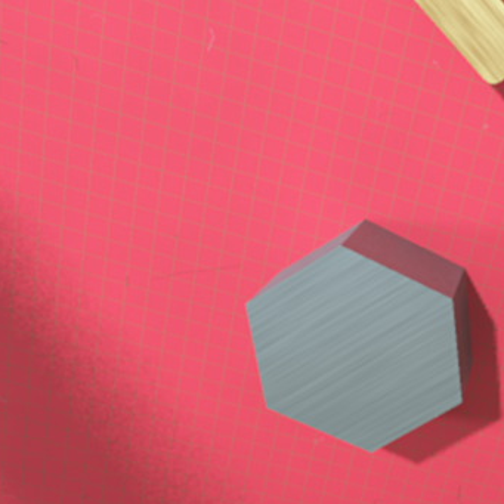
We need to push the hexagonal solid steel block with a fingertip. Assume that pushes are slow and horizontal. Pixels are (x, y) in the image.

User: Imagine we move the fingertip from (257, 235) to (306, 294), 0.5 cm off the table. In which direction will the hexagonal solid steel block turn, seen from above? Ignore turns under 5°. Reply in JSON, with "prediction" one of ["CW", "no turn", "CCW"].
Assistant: {"prediction": "CCW"}
